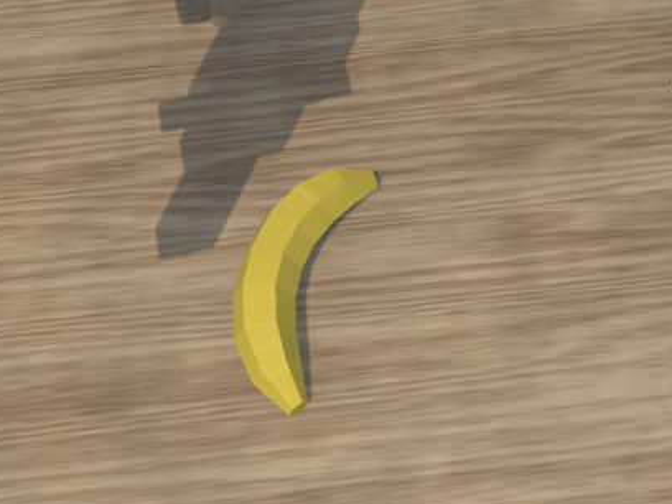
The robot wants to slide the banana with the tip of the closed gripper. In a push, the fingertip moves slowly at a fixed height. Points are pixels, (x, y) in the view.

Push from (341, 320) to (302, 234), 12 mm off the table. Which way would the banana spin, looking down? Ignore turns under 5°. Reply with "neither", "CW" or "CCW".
CCW
